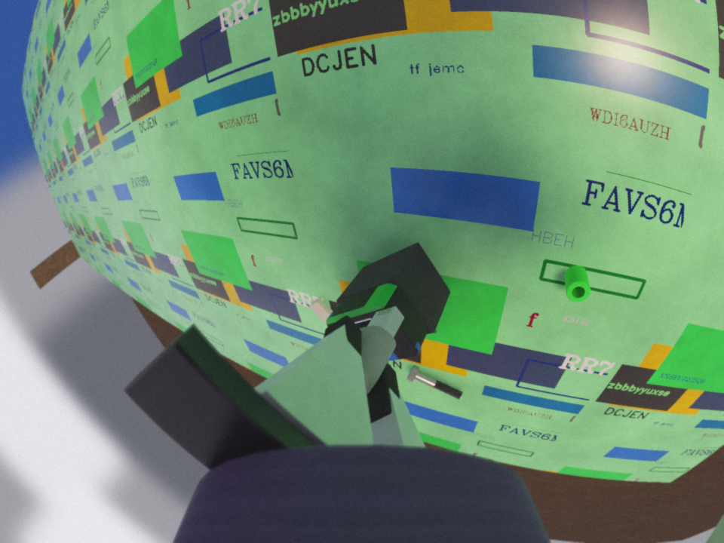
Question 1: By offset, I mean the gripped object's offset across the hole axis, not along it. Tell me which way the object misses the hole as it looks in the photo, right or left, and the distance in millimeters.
Right, 7 millimeters
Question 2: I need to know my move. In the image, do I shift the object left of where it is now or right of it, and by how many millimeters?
Left of it, 7 mm
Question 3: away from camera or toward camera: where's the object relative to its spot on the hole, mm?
toward camera, 27 mm
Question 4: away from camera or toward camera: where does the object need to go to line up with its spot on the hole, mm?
away from camera, 27 mm
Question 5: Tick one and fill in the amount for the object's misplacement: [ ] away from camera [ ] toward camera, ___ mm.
Toward camera, 27 mm
